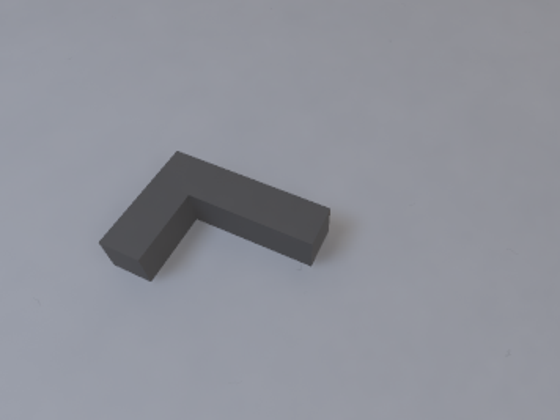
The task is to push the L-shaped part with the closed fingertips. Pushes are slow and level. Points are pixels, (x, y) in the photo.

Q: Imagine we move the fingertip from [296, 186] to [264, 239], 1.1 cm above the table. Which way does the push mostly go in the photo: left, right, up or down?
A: down

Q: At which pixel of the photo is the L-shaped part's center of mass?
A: [214, 213]

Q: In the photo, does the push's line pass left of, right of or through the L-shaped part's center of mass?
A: Right of it

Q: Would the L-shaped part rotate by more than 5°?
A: Yes.
